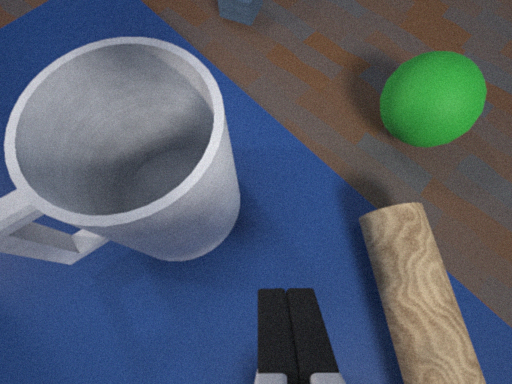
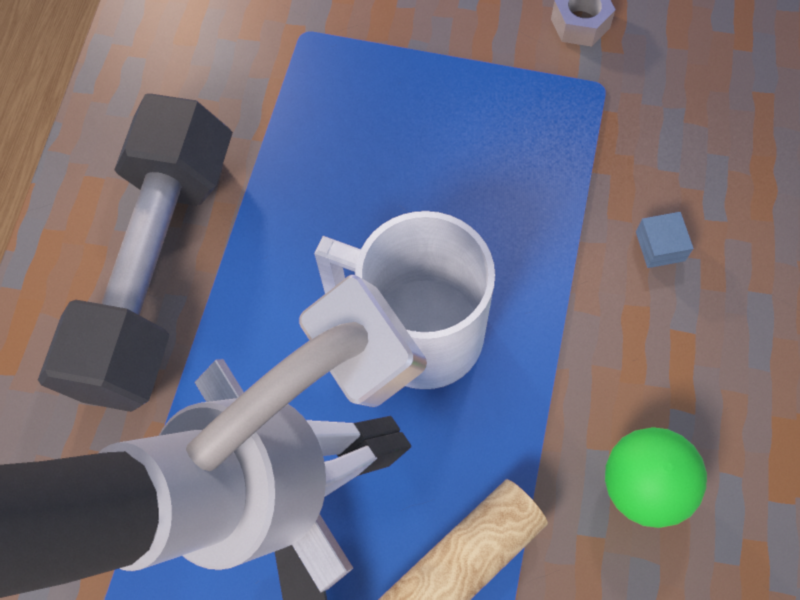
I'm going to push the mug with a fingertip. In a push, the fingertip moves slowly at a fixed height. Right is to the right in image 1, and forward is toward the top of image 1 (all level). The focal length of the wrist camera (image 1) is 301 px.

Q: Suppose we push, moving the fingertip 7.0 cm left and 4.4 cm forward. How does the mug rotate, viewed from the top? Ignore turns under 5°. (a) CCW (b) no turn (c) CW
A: c

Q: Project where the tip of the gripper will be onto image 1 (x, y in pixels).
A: (123, 201)

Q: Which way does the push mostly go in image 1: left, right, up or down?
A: left

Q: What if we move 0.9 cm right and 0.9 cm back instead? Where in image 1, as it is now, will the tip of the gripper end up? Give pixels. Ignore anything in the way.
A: (309, 335)

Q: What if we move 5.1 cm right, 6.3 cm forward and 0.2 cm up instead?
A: (395, 159)
